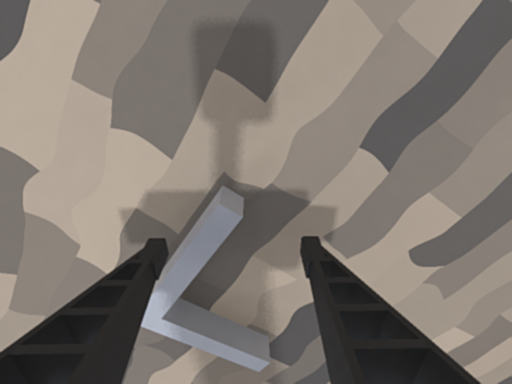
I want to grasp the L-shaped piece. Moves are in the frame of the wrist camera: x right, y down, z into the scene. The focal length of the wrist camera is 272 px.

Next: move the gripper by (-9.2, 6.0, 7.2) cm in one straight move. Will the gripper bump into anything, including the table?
Yes

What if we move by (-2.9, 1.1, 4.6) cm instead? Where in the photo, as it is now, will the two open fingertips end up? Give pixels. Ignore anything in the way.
(147, 249) and (246, 248)

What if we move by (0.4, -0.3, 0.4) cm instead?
(177, 239) and (306, 238)

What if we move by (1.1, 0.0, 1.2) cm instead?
(194, 241) and (316, 240)

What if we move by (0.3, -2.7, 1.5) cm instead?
(182, 192) and (301, 191)

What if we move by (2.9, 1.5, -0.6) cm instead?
(224, 280) and (362, 278)

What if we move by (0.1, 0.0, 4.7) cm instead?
(192, 232) and (290, 231)
